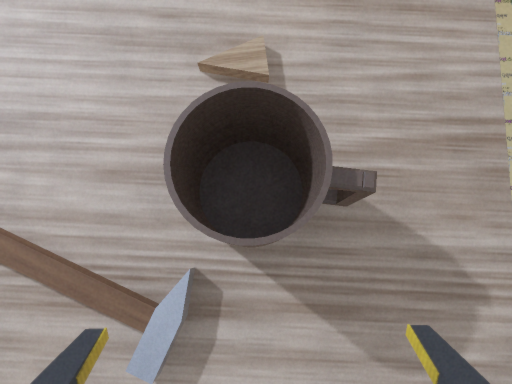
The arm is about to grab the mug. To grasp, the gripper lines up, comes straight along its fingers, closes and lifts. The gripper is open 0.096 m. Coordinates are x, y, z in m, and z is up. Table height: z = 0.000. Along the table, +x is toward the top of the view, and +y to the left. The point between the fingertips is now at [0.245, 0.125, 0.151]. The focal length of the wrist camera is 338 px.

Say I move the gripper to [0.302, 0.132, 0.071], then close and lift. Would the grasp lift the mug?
Yes
